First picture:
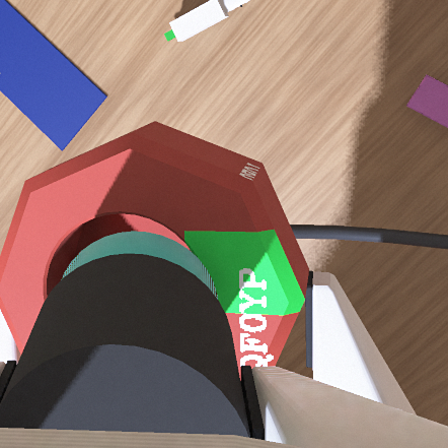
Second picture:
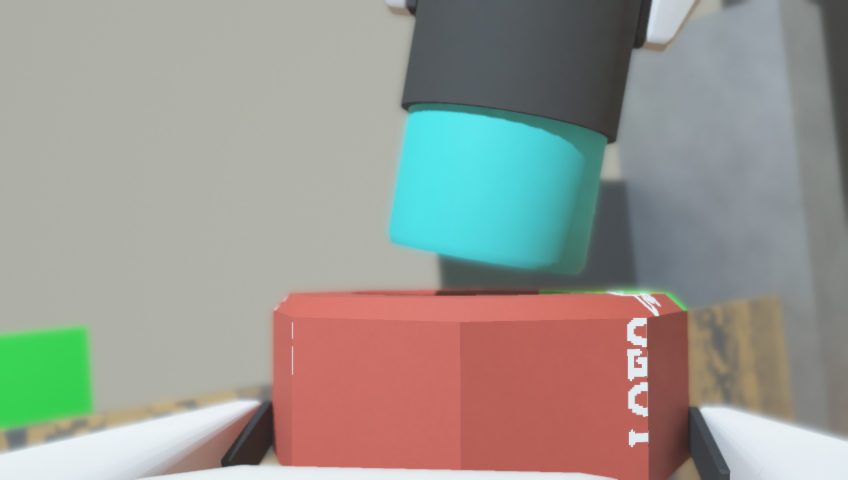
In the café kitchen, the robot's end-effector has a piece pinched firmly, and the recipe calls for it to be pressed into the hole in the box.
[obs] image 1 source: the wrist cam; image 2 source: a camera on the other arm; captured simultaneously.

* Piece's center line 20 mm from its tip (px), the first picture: (131, 351)
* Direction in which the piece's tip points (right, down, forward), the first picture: [0.14, -0.22, 0.97]
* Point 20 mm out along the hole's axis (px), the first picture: (94, 331)

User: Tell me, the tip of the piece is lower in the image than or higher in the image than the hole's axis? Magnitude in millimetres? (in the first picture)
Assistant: 0.3 mm lower

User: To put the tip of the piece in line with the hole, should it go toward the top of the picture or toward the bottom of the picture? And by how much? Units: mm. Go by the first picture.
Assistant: 0.3 mm up
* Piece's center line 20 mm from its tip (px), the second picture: (508, 120)
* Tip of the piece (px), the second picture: (484, 258)

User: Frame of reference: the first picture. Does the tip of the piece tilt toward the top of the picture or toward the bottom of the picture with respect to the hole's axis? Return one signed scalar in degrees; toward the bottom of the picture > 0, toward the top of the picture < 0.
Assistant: -2

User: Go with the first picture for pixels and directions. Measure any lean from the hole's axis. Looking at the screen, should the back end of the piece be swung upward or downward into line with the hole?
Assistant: upward
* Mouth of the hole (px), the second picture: (459, 292)

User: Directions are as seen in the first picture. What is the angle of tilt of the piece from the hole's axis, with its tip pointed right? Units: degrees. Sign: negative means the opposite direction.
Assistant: -10

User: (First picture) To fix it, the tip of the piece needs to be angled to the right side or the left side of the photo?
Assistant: It needs to be angled to the right side.
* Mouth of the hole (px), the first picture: (123, 295)
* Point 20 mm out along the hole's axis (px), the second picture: (459, 153)
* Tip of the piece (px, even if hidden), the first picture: (136, 306)
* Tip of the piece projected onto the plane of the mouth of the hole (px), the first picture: (142, 298)
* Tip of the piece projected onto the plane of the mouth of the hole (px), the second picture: (484, 292)

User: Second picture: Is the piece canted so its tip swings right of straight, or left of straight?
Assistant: Left

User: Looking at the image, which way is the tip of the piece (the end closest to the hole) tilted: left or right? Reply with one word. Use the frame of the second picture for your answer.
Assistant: left
